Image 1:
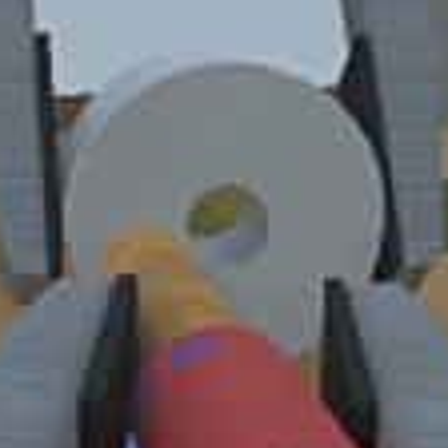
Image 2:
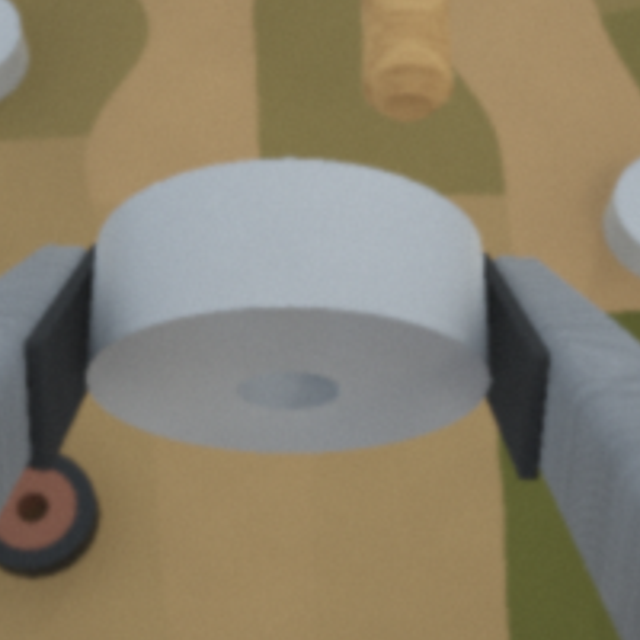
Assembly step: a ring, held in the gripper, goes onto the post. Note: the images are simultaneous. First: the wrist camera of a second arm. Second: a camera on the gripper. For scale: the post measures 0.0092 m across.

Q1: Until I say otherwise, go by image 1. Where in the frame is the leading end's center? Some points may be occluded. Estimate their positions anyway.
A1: x=227, y=226

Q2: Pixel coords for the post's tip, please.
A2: x=142, y=265

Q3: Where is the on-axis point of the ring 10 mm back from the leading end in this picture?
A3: x=212, y=205

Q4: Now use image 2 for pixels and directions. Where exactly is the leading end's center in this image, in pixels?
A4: x=289, y=260

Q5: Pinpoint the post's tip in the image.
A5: x=408, y=107

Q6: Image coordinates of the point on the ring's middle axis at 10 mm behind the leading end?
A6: x=289, y=355

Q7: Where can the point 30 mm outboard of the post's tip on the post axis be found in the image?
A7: x=415, y=383

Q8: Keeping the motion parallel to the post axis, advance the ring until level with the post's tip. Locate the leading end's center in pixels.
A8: x=292, y=105

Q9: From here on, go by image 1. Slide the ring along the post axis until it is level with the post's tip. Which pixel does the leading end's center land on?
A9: x=258, y=263

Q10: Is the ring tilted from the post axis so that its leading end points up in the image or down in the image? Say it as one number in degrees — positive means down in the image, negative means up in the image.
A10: 2
